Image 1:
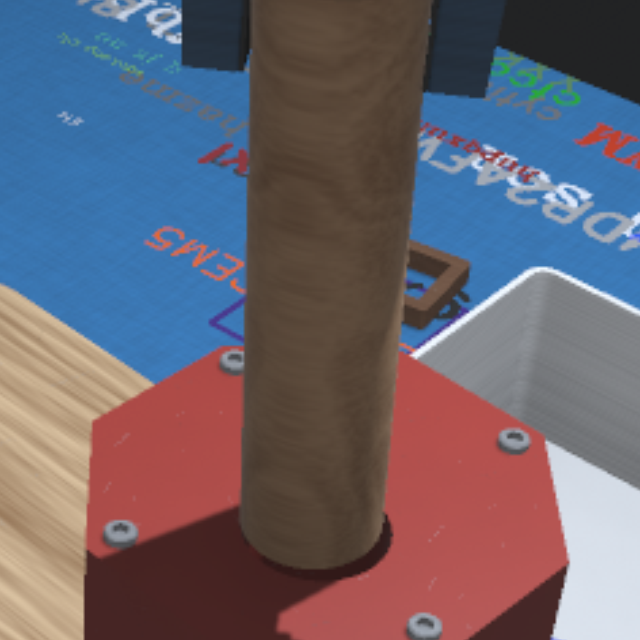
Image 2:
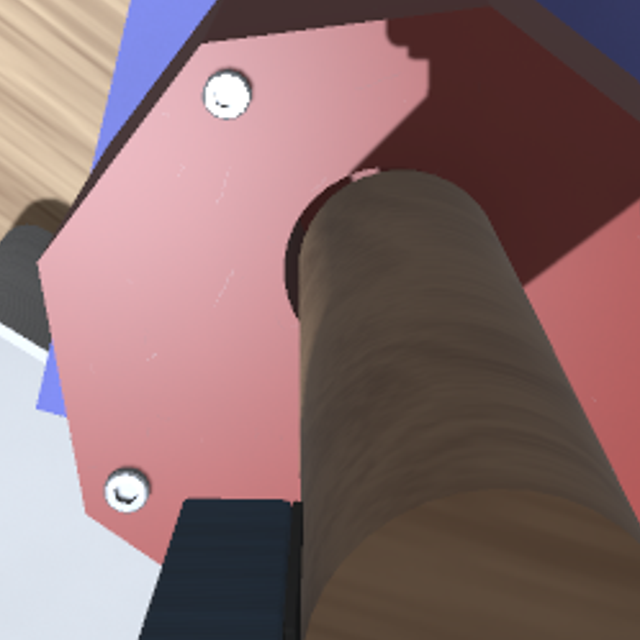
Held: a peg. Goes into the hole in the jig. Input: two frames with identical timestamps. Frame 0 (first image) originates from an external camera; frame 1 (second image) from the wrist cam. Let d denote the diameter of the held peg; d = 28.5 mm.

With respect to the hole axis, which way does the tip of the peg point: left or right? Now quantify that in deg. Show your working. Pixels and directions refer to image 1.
Tip at [311, 518]
50 mm back along its center line: [322, 319]
If it were straight, that would be at [334, 311]
The difference has a component of 10.2 px left
At about 5.51 px/mm, that's 10.2 / 5.51 = 1.9 mm
Its back end leans asin(1.9 / 50) = 2° that way, so its tip points right
Answer: right, 2°
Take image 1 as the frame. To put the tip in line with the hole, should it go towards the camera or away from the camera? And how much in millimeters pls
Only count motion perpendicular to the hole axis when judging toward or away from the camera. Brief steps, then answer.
Image 1: tip at [311, 518], hole at [316, 528]
Image 2: tip at [400, 269], hole at [391, 270]
Let g be the gap along the axis, d the offset away from image 1's camera, and s the offset to the right in image 1
s ≈ -1.3 mm
In image 1 it looks 2.0 mm out along the axis: 0.75 g + 0.66 d = 2.0
In image 2 it looks -0.2 mm out along the axis: 0.3 g + 0.95 d - 0.04 s = -0.2
Solving: g = 4.0 mm, d = -1.5 mm
Answer: away, 1.5 mm
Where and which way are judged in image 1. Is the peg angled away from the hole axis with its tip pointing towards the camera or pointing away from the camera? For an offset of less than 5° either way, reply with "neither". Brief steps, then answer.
If it were straight, the peg would be seen about 49° from end-on
It's seen about 46° from end-on
Its back end leans 49 - 46 = 3° towards the camera, so its tip points away from the camera
Answer: neither
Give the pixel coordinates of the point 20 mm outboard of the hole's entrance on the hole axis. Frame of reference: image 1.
[325, 451]
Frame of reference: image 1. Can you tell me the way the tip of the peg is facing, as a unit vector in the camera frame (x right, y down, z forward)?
[0.01, 0.68, 0.73]
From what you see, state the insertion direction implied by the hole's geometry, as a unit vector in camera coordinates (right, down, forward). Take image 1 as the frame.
[-0.03, 0.72, 0.69]
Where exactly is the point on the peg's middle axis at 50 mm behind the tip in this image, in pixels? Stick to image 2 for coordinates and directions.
[425, 375]
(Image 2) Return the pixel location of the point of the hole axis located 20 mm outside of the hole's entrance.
[393, 316]
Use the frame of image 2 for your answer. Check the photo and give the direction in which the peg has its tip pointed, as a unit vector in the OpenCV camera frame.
[-0.02, -0.24, 0.97]
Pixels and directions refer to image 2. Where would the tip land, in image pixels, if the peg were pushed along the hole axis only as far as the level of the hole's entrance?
[399, 260]
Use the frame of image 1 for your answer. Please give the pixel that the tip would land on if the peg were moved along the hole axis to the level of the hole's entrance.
[309, 533]
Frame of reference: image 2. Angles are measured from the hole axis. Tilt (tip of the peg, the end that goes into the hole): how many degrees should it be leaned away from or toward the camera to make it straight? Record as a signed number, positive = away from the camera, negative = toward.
-3°
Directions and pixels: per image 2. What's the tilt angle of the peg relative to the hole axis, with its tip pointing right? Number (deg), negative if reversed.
-2
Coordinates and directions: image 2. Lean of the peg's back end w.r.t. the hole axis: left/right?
right
